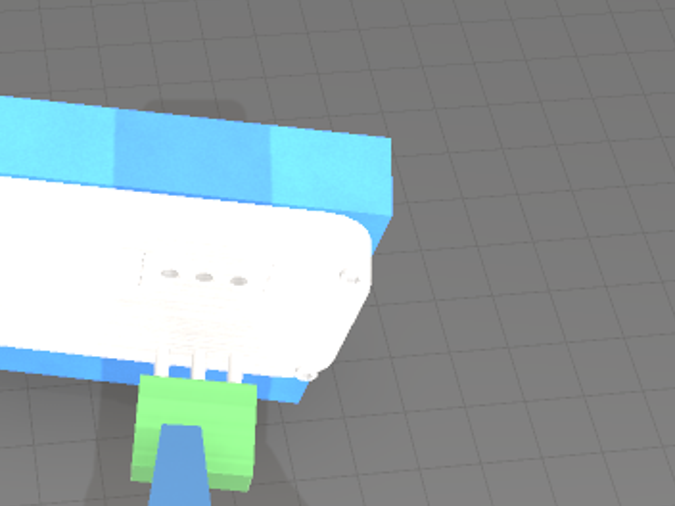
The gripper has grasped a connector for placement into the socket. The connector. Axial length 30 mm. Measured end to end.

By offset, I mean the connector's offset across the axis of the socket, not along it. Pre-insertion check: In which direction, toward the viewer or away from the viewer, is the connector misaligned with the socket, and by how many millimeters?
Toward the viewer, 3.0 mm
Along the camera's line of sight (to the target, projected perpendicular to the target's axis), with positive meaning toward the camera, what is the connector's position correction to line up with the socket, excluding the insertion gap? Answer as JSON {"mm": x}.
{"mm": -3.0}
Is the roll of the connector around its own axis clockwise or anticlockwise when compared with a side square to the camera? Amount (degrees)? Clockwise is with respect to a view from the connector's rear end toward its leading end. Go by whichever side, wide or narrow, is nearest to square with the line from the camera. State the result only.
Clockwise, 3°
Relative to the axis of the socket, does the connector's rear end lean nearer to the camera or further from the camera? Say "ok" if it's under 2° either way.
ok
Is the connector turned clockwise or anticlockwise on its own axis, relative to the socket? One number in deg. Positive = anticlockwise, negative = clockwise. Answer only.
+3
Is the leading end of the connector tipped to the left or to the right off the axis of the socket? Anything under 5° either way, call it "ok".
ok
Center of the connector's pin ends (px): (199, 352)
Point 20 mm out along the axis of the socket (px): (198, 355)
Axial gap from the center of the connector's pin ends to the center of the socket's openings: 21.1 mm
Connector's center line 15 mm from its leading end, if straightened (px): (195, 413)
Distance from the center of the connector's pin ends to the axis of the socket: 3.0 mm
